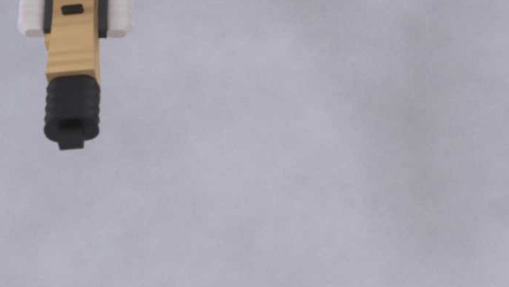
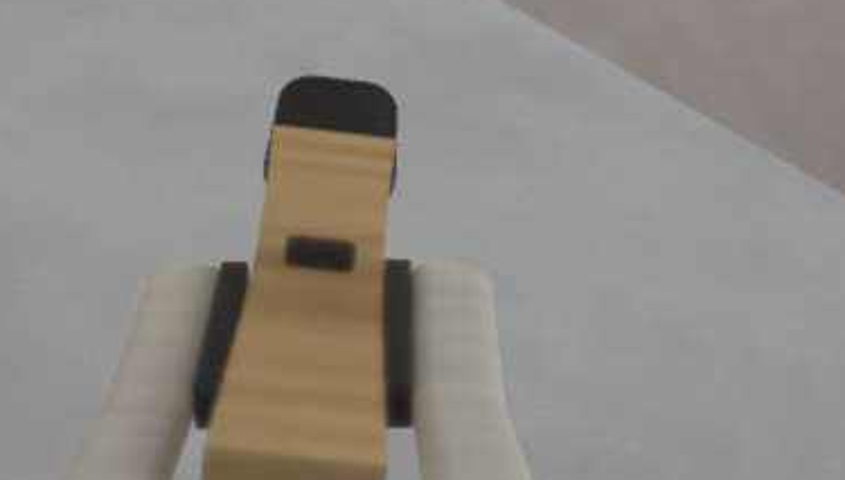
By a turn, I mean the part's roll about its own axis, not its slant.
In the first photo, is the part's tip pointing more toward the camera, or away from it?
Toward
